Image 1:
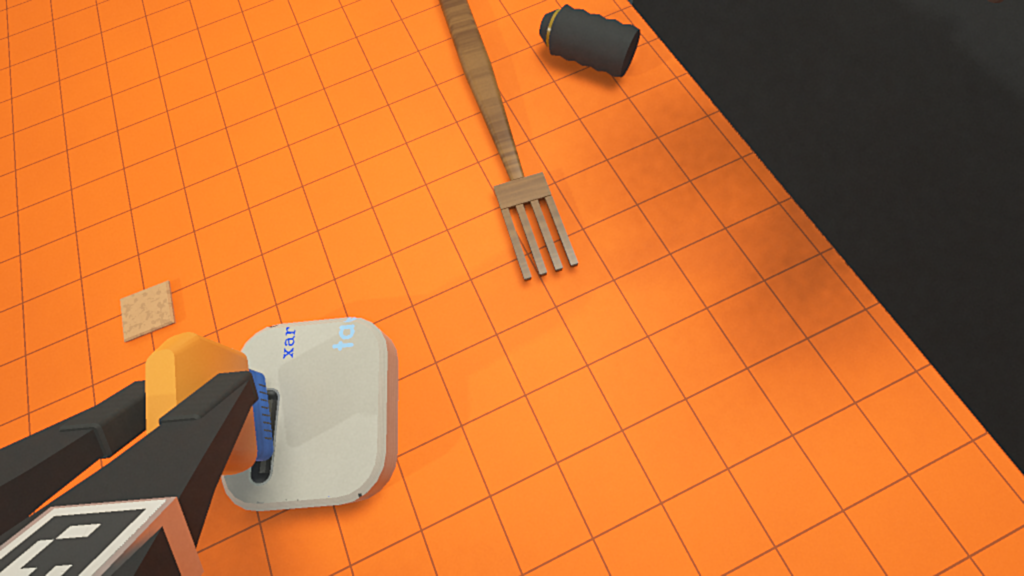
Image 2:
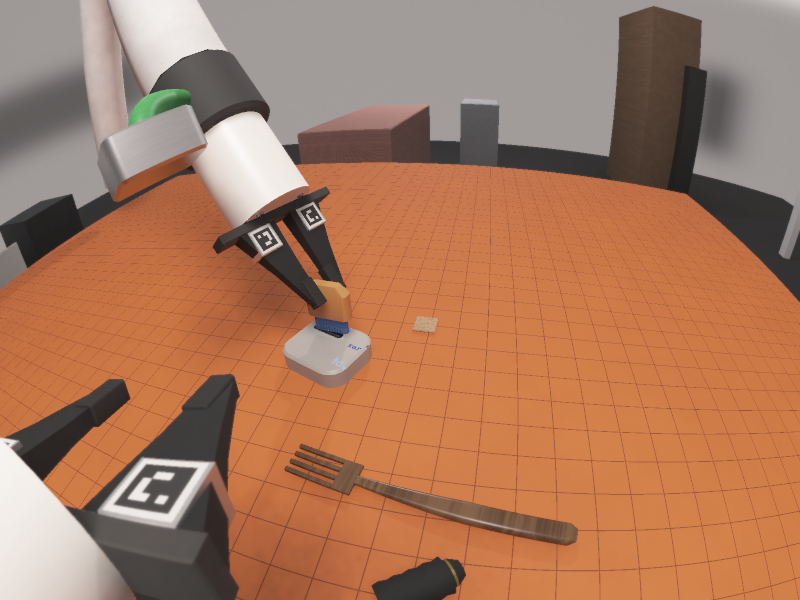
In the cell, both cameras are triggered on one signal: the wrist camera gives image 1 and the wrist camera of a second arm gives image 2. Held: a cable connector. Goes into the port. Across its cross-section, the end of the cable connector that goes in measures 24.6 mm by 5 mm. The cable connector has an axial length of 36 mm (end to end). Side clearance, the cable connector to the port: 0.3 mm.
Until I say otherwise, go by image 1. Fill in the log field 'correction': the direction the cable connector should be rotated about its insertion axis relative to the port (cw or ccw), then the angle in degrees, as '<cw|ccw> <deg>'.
cw 13
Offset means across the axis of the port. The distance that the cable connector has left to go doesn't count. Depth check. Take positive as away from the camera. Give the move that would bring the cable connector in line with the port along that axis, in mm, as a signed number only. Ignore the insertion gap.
-0.8
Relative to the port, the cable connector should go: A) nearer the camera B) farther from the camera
A
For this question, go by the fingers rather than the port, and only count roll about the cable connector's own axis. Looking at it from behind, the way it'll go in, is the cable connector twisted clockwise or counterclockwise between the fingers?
counterclockwise
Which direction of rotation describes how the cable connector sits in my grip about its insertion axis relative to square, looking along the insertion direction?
Counterclockwise
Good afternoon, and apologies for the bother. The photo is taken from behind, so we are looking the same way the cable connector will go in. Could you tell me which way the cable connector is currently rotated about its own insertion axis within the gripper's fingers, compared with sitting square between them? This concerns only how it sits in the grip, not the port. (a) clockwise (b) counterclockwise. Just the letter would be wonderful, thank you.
b
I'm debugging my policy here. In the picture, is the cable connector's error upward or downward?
Upward
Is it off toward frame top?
Yes
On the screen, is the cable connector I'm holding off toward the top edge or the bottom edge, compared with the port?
top
